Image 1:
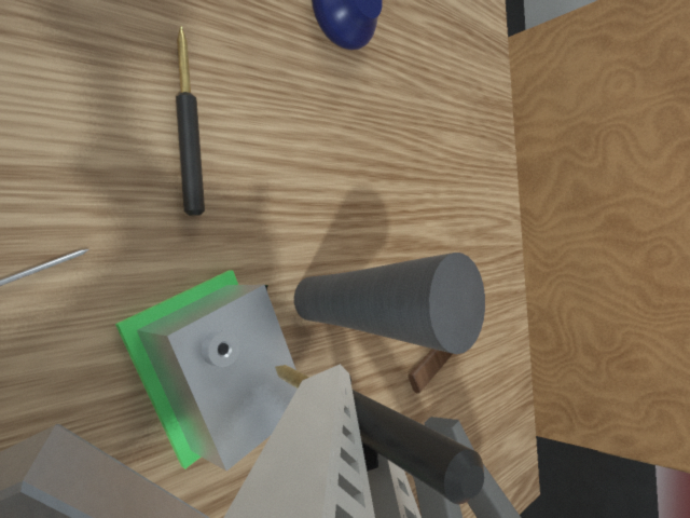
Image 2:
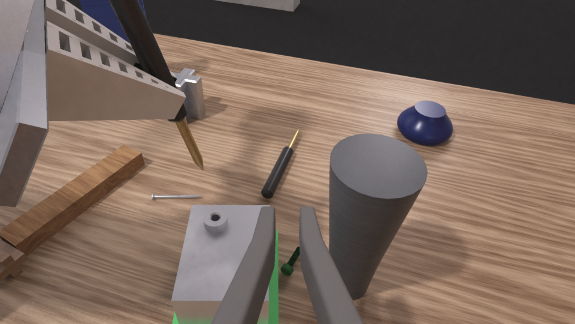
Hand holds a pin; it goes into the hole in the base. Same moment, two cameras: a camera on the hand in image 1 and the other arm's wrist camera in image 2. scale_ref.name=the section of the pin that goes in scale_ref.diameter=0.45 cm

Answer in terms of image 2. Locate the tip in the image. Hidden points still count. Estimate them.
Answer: (202, 169)

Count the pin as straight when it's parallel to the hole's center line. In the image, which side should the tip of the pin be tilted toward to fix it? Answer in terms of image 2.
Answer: Left

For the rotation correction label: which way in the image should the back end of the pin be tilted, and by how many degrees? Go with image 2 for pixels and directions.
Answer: Right, 13°

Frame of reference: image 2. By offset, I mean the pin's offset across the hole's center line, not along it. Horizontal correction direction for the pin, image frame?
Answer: right

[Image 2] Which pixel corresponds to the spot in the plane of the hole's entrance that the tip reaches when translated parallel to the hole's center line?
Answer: (210, 218)

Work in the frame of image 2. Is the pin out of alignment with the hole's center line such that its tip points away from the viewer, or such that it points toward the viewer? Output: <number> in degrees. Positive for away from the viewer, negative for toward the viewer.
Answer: -5

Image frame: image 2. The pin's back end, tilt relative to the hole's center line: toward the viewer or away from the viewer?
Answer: Away

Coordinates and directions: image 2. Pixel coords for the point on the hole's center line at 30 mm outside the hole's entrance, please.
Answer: (209, 178)

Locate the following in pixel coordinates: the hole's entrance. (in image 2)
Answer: (215, 216)

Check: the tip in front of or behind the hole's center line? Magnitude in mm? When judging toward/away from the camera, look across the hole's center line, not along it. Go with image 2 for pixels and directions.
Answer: 0.5 mm in front

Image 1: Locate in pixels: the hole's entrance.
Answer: (224, 349)

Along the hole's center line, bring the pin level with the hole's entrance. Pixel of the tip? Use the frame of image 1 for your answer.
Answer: (220, 355)

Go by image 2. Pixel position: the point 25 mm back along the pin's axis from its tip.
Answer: (184, 129)

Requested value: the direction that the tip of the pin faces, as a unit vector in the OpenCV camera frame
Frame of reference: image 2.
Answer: [0.20, 0.74, 0.64]

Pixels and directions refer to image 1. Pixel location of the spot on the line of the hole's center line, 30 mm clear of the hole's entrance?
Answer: (268, 357)

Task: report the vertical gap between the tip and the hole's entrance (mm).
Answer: 37.3

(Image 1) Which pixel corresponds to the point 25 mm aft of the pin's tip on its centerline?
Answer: (309, 386)

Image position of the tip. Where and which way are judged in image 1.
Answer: (275, 367)

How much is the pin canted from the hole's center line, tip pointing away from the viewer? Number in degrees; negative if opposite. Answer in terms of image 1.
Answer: 11
